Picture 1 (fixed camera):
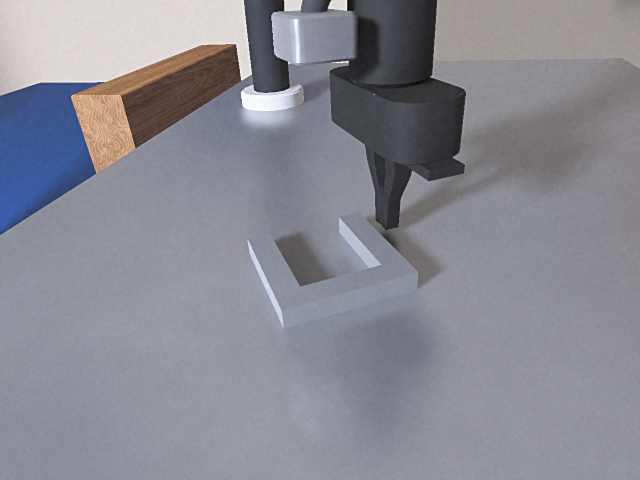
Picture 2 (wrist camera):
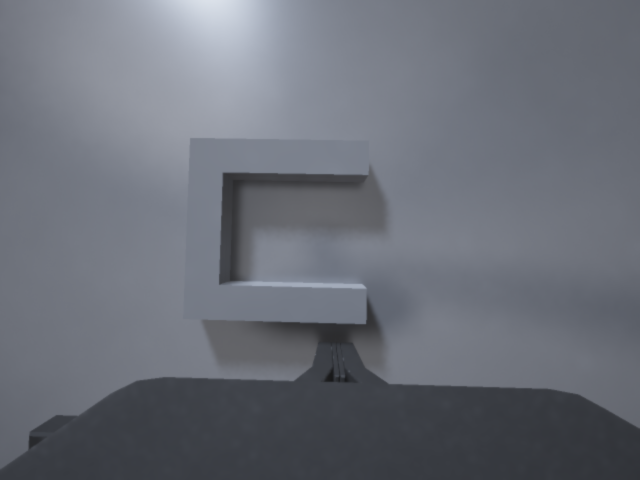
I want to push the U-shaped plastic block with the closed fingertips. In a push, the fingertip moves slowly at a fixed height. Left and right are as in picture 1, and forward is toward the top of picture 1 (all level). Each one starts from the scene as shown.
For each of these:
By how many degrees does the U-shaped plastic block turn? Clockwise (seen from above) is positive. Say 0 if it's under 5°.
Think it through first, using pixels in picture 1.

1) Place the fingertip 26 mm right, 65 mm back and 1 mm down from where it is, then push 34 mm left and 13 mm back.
Center of mass: (331, 268)
Path: (441, 273) to (388, 289)
Looking along the push, its line passes 33 mm left of the center of mass.
Pushing on the left turns it clockwise.
Answer: 11

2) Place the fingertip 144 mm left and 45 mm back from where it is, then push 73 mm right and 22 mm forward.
Center of mass: (331, 268)
Path: (176, 267) to (289, 244)
Looking along the push, its line passes 39 mm left of the center of mass.
Pushing on the left turns it clockwise.
Answer: 18
